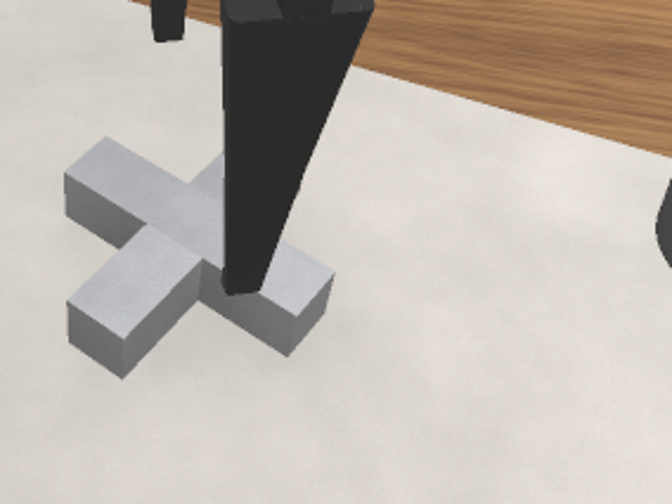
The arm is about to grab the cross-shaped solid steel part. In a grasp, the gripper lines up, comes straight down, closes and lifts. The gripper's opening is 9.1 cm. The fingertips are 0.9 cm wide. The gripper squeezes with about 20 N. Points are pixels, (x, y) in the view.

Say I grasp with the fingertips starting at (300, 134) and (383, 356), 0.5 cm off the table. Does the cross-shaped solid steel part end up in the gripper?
No.
